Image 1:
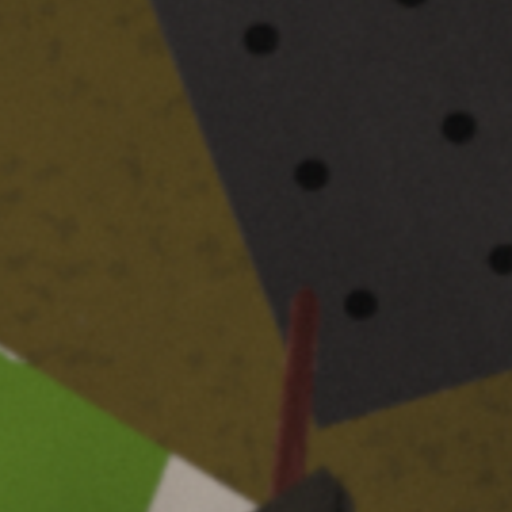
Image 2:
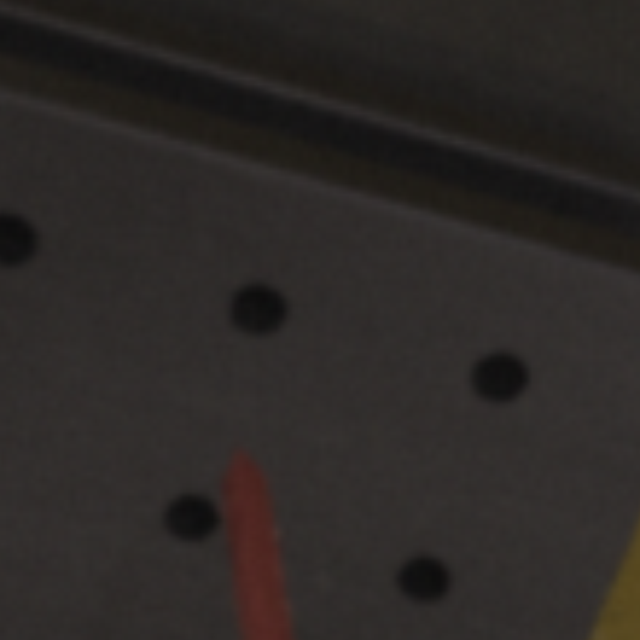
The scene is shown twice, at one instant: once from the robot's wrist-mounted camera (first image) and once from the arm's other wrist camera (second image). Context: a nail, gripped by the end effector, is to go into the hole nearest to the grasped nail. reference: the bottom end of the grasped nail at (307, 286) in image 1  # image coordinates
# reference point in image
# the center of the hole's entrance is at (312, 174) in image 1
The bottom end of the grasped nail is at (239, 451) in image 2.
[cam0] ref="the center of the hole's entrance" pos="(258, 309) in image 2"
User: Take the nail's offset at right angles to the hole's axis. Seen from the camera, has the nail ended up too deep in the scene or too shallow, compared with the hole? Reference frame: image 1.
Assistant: Too deep

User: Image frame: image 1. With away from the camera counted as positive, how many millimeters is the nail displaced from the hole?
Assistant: 0.7 mm

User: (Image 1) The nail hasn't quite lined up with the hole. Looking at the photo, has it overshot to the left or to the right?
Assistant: It has overshot to the left.

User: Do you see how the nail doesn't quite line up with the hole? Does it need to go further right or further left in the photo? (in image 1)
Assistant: It needs to go further right.

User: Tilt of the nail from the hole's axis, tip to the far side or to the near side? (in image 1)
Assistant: Far side

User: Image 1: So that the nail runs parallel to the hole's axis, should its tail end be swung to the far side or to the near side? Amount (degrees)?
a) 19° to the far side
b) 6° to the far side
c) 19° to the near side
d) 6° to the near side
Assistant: b

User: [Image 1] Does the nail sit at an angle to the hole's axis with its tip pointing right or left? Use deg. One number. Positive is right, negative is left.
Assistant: 4

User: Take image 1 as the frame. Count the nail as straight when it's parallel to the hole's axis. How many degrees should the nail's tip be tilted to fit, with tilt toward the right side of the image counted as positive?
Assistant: -4°

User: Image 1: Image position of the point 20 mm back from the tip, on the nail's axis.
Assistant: (297, 390)

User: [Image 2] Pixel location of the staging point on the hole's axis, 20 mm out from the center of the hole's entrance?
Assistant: (241, 459)

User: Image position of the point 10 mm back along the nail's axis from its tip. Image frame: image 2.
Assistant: (252, 539)

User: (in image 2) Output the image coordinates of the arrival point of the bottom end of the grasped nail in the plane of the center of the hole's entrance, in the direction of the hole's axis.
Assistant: (257, 293)

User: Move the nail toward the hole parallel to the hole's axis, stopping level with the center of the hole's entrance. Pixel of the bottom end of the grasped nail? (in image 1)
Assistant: (303, 181)

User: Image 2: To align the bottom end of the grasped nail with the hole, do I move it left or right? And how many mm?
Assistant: 0.2 mm right
